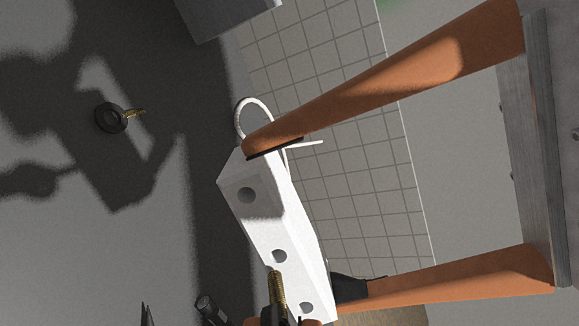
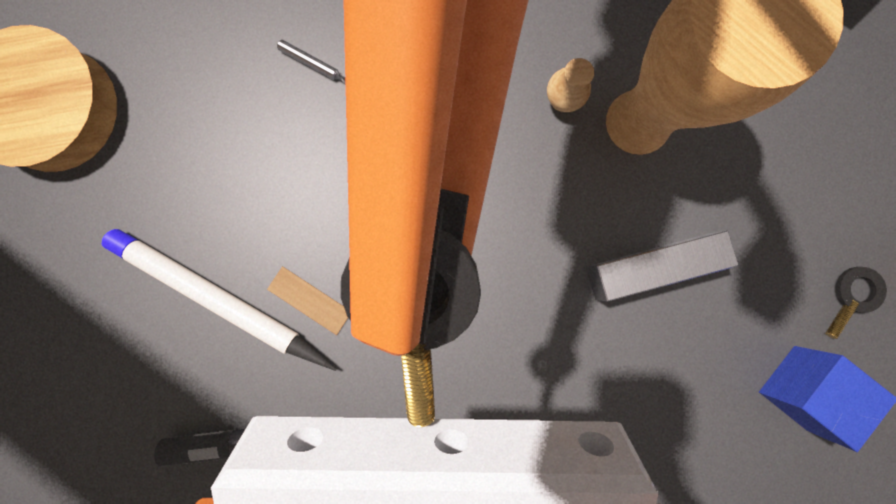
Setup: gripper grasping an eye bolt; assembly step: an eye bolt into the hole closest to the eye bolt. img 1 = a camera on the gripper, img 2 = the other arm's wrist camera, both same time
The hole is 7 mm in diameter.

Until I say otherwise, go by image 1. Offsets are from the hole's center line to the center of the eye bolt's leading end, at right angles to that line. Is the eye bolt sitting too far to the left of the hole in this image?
Yes
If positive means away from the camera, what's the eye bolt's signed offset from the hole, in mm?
+8 mm
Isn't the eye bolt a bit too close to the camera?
No
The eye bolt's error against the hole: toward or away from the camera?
Away
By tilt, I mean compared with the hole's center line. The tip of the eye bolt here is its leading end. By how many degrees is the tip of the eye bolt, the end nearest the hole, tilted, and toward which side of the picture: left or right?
7° to the left
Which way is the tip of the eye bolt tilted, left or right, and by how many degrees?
Left, 7 degrees
